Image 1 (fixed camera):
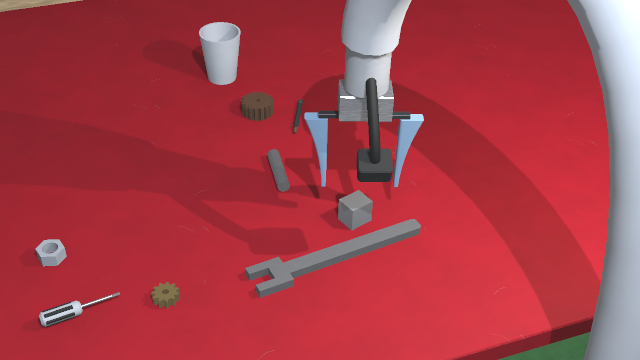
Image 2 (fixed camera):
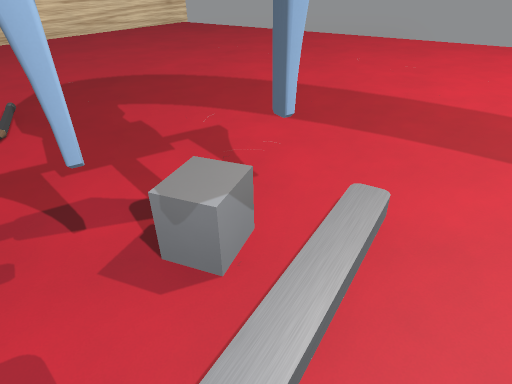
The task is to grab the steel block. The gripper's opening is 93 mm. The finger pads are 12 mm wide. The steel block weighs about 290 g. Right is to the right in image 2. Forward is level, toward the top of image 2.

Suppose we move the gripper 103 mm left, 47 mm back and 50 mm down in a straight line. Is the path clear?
No
